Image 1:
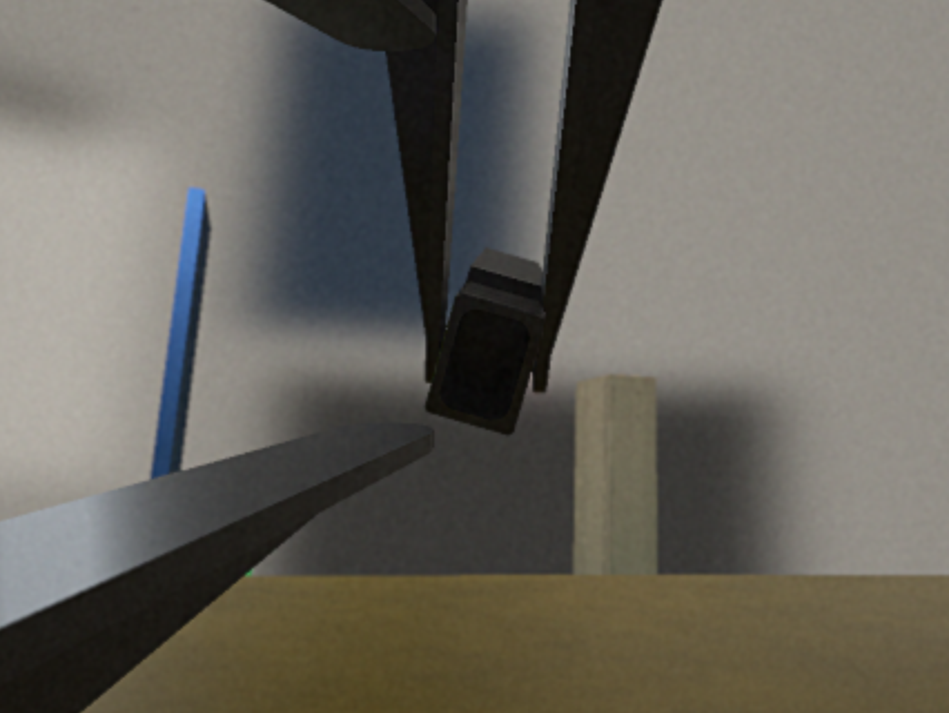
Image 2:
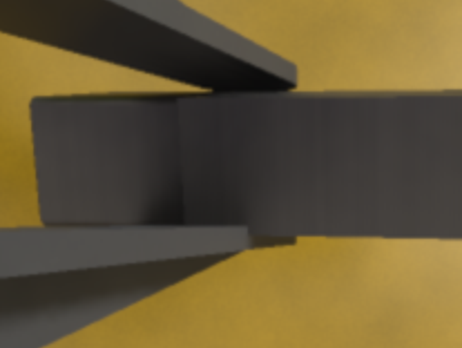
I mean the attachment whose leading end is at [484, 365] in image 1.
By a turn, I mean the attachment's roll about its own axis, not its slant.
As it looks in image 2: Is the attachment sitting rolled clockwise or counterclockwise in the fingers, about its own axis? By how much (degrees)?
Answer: counterclockwise, 10.9°
